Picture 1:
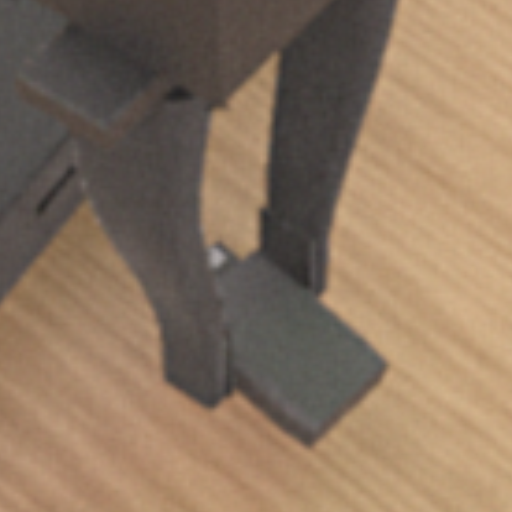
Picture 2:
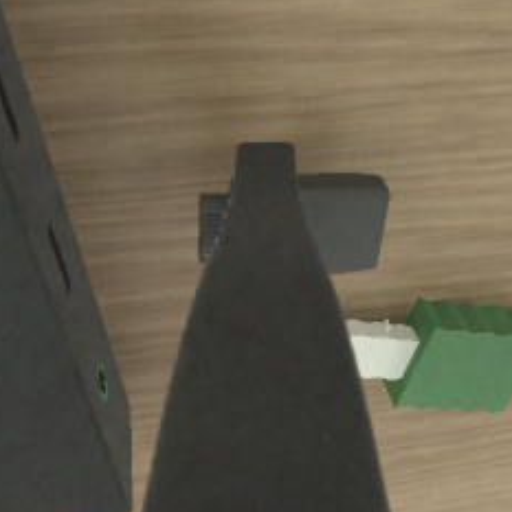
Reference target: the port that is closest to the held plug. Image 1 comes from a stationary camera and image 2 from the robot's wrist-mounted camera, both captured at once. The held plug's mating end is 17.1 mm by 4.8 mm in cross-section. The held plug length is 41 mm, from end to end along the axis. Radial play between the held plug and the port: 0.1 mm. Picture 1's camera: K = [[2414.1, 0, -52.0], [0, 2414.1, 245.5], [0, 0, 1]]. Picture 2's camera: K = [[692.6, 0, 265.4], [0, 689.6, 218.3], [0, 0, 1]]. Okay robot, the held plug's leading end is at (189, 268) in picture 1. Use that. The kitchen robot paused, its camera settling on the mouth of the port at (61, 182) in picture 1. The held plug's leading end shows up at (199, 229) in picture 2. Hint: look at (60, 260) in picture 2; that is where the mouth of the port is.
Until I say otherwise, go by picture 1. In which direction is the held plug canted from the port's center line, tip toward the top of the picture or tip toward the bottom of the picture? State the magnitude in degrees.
Up, 8.9 degrees
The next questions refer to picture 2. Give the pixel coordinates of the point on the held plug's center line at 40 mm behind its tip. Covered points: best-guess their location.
(371, 222)
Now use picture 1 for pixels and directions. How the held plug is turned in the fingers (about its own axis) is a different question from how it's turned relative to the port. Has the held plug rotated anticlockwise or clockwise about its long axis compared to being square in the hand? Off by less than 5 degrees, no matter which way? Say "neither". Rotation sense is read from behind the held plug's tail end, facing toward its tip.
neither
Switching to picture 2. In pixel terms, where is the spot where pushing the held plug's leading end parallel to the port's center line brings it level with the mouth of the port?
(60, 255)
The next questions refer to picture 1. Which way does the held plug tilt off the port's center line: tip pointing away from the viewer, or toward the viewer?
Away
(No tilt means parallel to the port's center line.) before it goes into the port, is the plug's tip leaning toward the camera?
no
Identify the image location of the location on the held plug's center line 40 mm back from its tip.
(343, 401)
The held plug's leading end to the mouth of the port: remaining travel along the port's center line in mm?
31 mm
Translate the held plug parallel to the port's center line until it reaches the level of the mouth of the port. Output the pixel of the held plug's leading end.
(60, 188)
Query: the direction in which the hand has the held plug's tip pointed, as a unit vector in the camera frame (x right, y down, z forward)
[-0.70, -0.63, 0.34]
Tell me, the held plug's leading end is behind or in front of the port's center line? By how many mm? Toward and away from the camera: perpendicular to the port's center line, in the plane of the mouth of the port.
Behind, 2 mm
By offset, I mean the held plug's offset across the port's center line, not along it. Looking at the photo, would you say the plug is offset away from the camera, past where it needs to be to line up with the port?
Yes
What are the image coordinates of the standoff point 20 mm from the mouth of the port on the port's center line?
(145, 234)
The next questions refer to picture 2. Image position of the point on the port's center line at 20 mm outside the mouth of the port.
(152, 242)
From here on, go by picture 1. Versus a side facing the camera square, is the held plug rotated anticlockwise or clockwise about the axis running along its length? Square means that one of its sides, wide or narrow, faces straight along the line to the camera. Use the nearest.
Clockwise
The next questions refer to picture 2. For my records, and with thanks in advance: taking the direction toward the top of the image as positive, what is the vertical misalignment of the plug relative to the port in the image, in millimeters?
+1 mm
